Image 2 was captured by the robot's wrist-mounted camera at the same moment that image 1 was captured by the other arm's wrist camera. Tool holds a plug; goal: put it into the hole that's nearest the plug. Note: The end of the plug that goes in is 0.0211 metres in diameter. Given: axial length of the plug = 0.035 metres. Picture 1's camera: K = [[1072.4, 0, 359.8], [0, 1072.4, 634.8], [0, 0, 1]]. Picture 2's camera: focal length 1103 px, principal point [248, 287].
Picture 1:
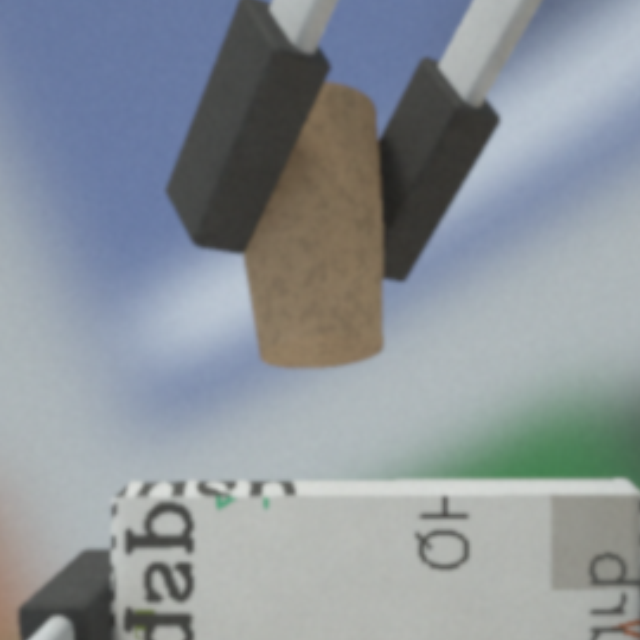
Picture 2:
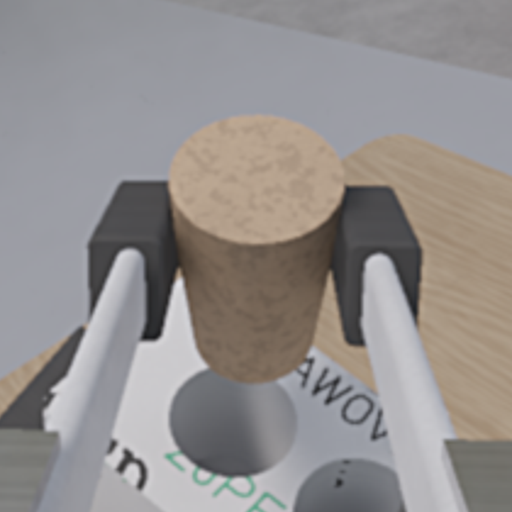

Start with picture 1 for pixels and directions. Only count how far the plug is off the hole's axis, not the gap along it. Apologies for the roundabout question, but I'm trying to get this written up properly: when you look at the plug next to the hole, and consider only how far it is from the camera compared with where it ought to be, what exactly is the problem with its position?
It's too far from the camera
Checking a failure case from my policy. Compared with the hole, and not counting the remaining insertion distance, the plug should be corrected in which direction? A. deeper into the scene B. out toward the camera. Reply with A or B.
B
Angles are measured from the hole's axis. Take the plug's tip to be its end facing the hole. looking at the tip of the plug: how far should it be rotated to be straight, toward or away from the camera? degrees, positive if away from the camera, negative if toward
-1.9°
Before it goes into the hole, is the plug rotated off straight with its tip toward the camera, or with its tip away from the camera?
It's rotated with its tip away from the camera.
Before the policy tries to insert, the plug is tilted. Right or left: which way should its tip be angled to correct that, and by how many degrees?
Left, 4.9 degrees
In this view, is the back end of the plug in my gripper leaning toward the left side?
Yes
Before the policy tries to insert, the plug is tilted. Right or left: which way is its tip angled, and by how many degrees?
Right, 4.9 degrees
